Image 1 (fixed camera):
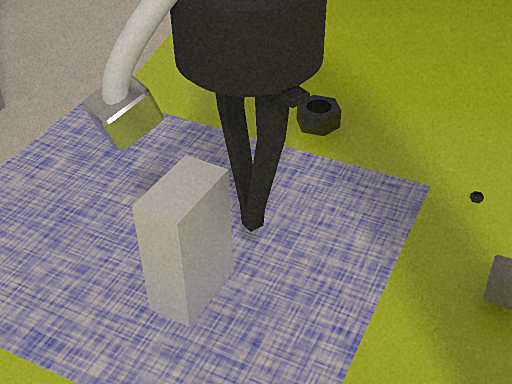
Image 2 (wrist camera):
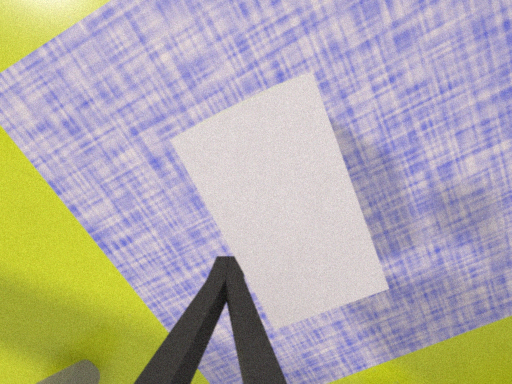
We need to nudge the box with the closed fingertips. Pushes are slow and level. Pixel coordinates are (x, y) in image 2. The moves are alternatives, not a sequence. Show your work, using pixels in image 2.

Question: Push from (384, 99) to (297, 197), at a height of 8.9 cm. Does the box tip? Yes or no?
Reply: Center of mass: (275, 170)
The push is 8.9 cm up, and the edge of the base is 2.0 cm past the center of mass.
Tipping takes table friction over about 0.2, and most tables have more.
Answer: Yes

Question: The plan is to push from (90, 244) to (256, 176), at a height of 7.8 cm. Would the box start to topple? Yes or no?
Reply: Center of mass: (275, 170)
The push is 7.8 cm up, and the edge of the base is 1.8 cm past the center of mass.
Tipping takes table friction over about 0.2, and most tables have more.
Answer: Yes

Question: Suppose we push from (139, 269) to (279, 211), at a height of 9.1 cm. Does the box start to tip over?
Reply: Center of mass: (275, 170)
The push is 9.1 cm up, and the edge of the base is 1.7 cm past the center of mass.
Tipping takes table friction over about 0.2, and most tables have more.
Answer: Yes

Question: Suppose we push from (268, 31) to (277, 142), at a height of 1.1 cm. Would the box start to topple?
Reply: Center of mass: (275, 170)
The push is 1.1 cm up, and the edge of the base is 3.3 cm past the center of mass.
Tipping takes table friction over about 3.0, and most tables have less.
Answer: No.
